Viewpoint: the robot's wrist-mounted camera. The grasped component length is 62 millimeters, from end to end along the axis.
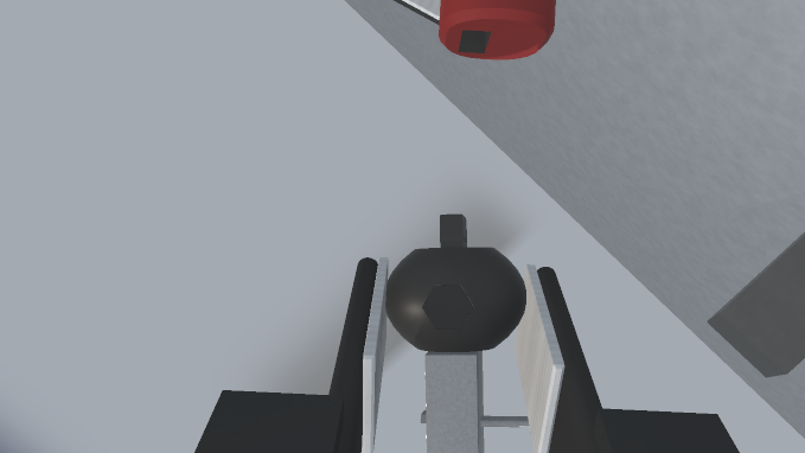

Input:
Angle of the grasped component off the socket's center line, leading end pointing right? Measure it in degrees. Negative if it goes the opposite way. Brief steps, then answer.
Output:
Leading end at (453, 216)
30 mm back along its center line: (456, 389)
If it were straight, that would be at (444, 389)
The difference has a component of 12.1 px right
At about 5.77 px/mm, that's 12.1 / 5.77 = 2.1 mm
Its tail end leans asin(2.1 / 30) = 4° that way, so its leading end points left
=> -4
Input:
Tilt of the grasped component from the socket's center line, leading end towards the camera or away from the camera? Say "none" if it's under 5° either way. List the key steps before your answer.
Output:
If it were straight, the grasped component would be seen about 85° from end-on
It's seen about 85° from end-on
Its tail end leans 85 - 85 = 0°
=> none
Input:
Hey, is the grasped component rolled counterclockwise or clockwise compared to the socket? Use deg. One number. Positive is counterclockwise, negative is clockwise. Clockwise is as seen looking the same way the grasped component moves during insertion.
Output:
8
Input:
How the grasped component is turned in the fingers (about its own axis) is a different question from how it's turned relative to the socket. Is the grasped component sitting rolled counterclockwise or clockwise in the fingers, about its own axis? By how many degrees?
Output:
counterclockwise, 8°
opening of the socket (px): (474, 42)
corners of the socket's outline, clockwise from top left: (462, 29), (491, 31), (484, 53), (458, 52)
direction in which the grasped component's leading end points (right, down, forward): [-0.02, -1.00, -0.01]
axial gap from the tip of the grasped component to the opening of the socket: 30.0 mm
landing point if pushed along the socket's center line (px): (462, 42)
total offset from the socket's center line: 1.9 mm
